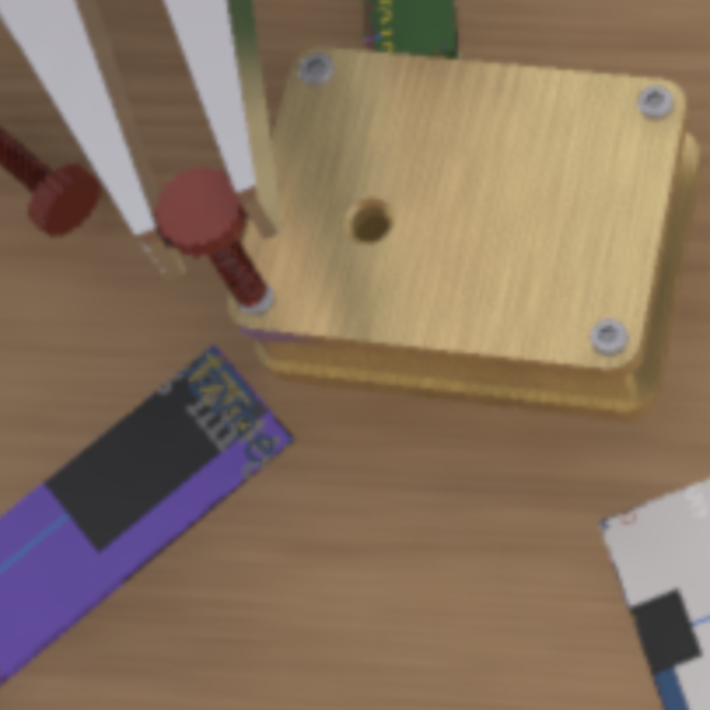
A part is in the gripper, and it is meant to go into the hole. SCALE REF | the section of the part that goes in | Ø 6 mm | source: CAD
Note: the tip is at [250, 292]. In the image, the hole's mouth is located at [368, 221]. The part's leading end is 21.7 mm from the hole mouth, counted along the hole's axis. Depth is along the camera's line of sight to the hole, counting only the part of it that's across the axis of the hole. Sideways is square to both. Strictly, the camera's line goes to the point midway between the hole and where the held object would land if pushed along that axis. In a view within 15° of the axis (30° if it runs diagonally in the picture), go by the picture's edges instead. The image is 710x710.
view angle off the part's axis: 29 degrees
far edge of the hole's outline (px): [359, 206]
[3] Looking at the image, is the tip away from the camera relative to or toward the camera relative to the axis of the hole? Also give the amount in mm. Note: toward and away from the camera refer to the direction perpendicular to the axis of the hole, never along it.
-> toward, 12 mm
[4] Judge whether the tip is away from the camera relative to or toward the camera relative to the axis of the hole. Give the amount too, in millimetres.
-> toward, 12 mm
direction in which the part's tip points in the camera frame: [0.09, 0.51, 0.85]
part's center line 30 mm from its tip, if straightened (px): [203, 219]
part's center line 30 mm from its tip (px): [205, 217]
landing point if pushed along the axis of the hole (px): [281, 340]
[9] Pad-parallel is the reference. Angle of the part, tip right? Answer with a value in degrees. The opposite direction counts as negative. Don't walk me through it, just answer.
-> -1
